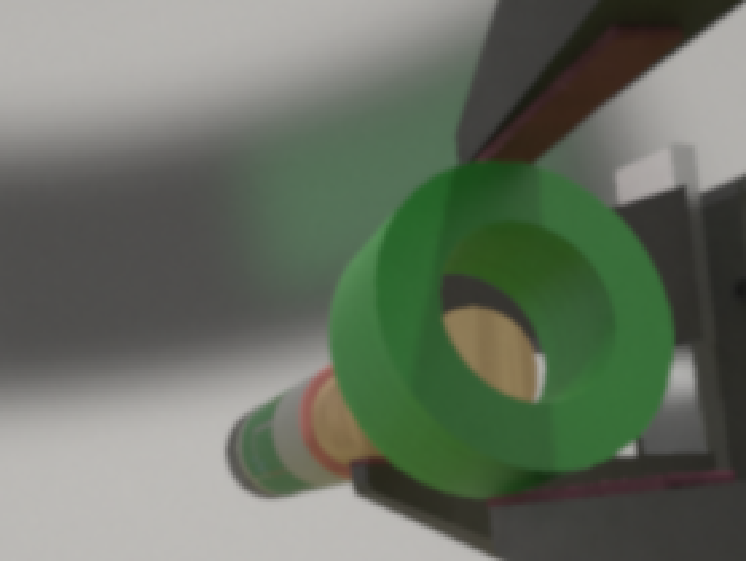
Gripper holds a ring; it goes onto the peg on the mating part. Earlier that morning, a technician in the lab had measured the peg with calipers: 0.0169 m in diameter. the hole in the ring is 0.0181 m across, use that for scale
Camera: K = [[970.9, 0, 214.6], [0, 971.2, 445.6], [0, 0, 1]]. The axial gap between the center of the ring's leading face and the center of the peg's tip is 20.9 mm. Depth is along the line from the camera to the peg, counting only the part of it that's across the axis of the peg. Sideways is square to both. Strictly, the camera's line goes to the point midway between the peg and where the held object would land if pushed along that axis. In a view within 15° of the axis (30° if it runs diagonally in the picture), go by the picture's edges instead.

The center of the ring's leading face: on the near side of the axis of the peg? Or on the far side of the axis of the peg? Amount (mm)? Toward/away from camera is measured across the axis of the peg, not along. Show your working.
Leading end at [466, 353], peg at [478, 372]
Gap along the axis ≈ 20.9 mm
Pushed straight on, it lands at [391, 386]
Its miss has a component of 85.0 px to the near side
Scale that way ≈ 7.31 px/mm
Offset = 85.0 / 7.31 = 11.6 mm
Answer: near side, 11.6 mm
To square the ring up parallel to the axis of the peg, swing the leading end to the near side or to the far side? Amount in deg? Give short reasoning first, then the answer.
If it were straight, the ring would be seen about 28° from end-on
It's seen about 35° from end-on
Its rear end leans 35 - 28 = 7° to the far side, so its leading end points to the near side
Answer: far side, 7°
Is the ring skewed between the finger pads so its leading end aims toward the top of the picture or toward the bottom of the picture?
down
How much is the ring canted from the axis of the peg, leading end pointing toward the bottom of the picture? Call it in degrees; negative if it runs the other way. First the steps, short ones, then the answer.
Leading end at [466, 353]
10 mm back along its center line: [518, 317]
If it were straight, that would be at [514, 332]
The difference has a component of 12.8 px toward the top of the picture
At about 10.61 px/mm, that's 12.8 / 10.61 = 1.2 mm
Its rear end leans asin(1.2 / 10) = 7° that way, so its leading end points toward the bottom of the picture
Answer: 7
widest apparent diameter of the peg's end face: 132 px
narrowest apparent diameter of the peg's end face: 120 px
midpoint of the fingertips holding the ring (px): [496, 339]
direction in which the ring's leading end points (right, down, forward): [-0.25, 0.25, 0.94]
